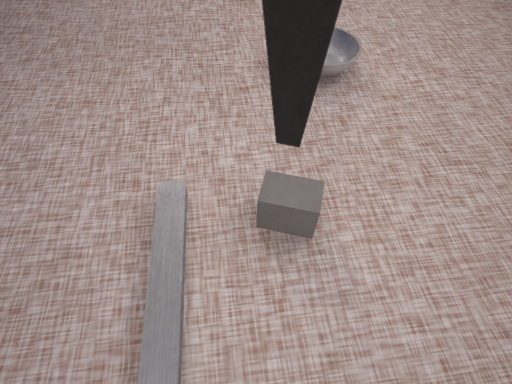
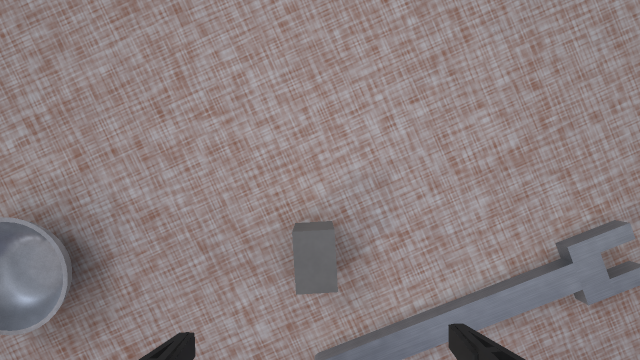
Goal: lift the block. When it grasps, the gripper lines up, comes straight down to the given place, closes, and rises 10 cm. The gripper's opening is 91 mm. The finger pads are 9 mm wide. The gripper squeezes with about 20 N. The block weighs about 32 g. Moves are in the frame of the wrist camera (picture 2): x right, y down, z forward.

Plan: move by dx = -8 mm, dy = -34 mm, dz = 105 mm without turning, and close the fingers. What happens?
The fingers miss it, and close on air.

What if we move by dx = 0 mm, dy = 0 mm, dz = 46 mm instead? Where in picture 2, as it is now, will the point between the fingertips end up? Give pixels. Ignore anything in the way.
(321, 295)

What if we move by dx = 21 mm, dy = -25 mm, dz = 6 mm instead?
(376, 265)

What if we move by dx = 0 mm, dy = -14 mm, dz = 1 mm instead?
(322, 300)

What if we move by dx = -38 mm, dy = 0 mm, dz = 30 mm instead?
(238, 307)
